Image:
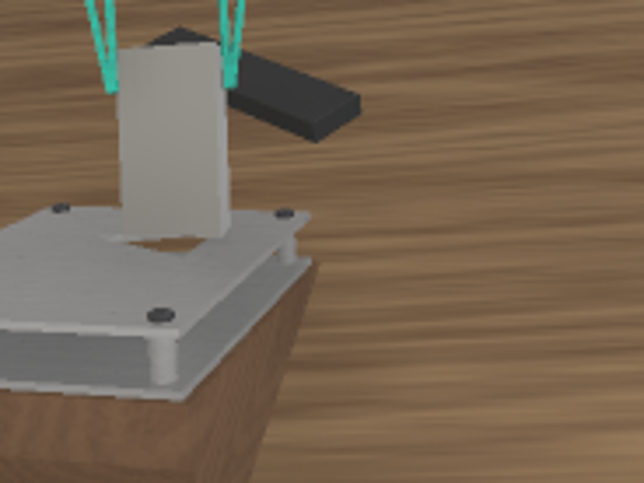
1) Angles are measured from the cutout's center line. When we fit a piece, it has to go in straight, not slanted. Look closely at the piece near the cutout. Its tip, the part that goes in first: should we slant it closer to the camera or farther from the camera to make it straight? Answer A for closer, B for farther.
B
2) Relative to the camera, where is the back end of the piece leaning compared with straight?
Away from the camera
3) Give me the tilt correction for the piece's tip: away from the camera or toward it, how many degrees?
Away from the camera, 8°
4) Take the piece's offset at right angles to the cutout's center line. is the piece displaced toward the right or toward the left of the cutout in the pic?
toward the right
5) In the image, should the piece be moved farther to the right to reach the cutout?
No
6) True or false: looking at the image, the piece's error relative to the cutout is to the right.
True
